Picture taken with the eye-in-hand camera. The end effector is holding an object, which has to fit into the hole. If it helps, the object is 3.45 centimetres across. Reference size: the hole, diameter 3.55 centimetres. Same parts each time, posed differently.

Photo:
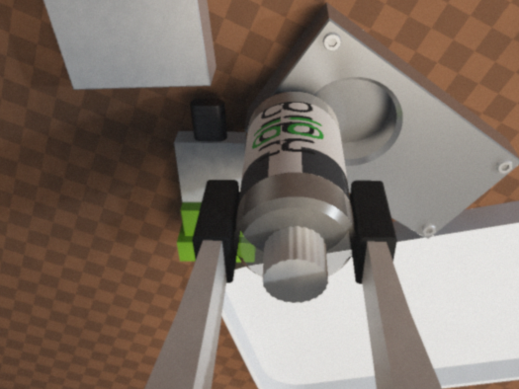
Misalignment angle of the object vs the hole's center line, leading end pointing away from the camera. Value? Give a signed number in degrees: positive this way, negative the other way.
-1

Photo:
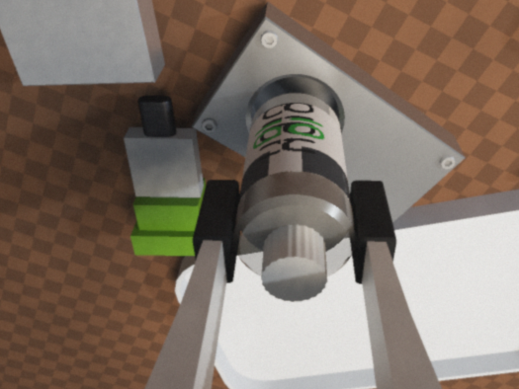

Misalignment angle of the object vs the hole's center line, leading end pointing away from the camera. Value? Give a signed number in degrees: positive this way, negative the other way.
0

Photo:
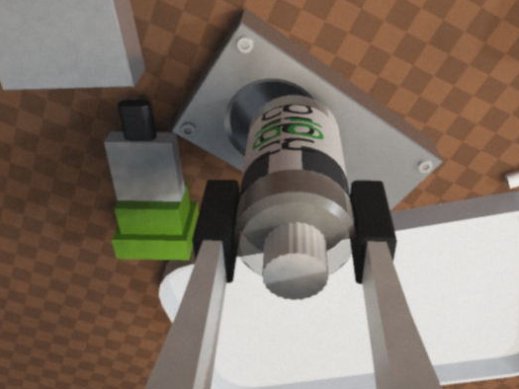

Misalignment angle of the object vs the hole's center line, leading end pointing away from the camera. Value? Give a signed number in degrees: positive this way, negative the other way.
0

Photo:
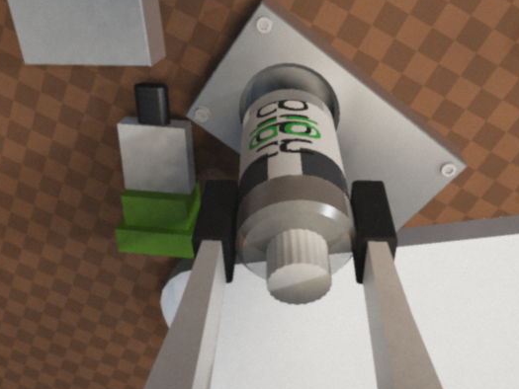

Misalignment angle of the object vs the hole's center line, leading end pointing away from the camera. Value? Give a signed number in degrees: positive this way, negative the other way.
-9

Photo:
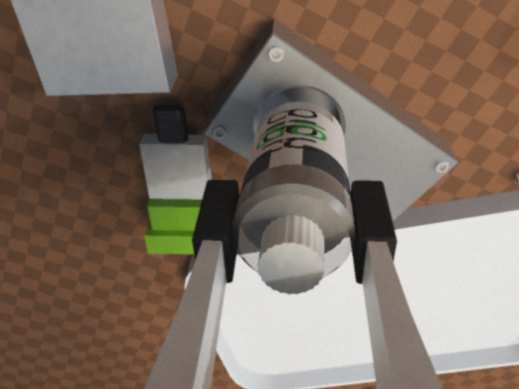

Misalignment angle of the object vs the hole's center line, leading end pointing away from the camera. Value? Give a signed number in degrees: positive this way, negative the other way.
6

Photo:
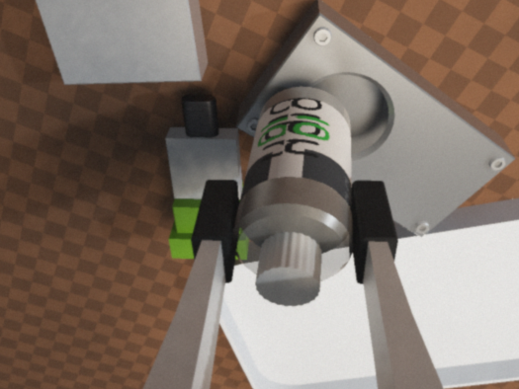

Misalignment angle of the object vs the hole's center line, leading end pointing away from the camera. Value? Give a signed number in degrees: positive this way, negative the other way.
-5

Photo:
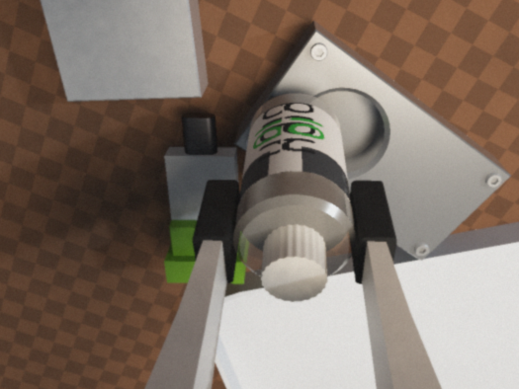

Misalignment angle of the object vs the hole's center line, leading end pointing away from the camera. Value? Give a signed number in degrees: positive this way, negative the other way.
-8

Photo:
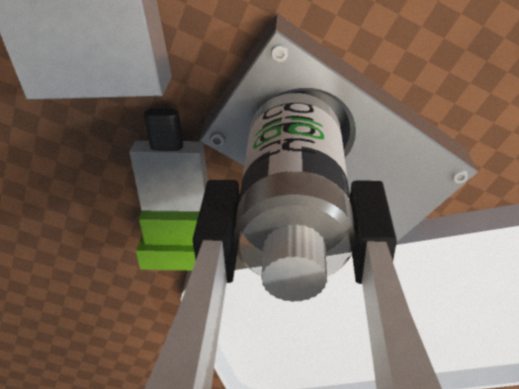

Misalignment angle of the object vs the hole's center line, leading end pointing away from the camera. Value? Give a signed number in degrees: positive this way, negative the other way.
0
